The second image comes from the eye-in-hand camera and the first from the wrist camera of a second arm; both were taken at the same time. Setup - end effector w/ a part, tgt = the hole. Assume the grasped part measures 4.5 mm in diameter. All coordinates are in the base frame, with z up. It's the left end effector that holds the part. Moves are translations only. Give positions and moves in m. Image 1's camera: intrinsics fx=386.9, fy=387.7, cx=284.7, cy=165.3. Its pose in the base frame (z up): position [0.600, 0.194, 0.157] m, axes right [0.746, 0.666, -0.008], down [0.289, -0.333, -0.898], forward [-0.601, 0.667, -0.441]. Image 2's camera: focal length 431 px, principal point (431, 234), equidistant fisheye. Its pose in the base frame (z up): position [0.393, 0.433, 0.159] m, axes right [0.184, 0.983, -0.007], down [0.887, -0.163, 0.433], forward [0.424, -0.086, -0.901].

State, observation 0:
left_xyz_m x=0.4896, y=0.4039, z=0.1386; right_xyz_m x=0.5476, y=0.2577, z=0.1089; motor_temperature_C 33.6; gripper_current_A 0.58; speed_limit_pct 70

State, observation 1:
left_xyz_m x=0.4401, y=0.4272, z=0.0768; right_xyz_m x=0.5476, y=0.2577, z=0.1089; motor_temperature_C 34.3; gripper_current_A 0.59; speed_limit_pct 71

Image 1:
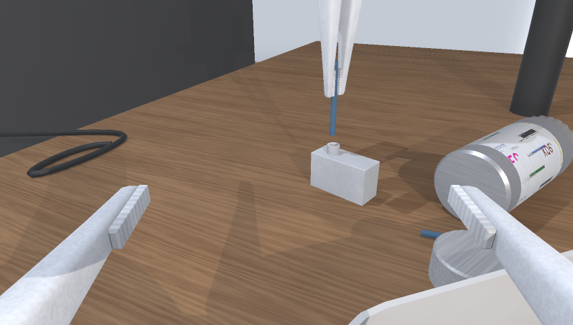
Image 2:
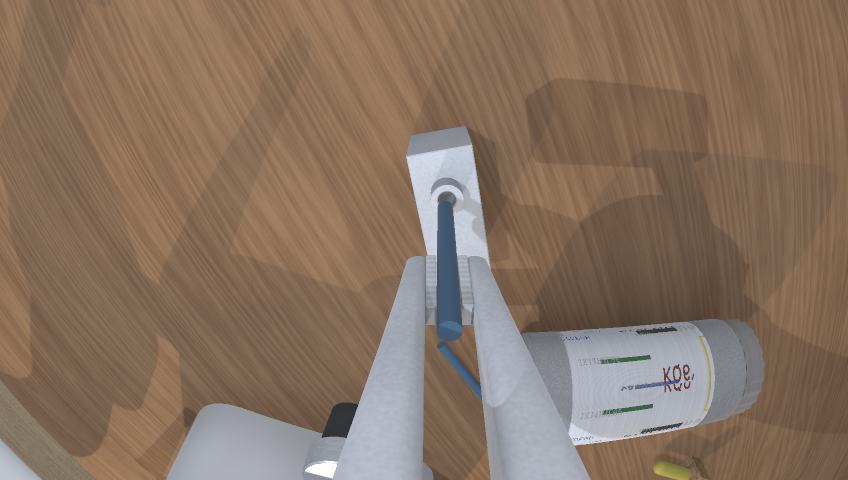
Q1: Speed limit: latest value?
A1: 71%
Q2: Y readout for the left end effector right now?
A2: 0.4272 m
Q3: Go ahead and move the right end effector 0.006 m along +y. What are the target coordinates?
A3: x=0.5476, y=0.2637, z=0.1089
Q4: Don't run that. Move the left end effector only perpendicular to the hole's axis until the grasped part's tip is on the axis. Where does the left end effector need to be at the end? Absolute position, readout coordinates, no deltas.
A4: x=0.4411, y=0.4278, z=0.0768
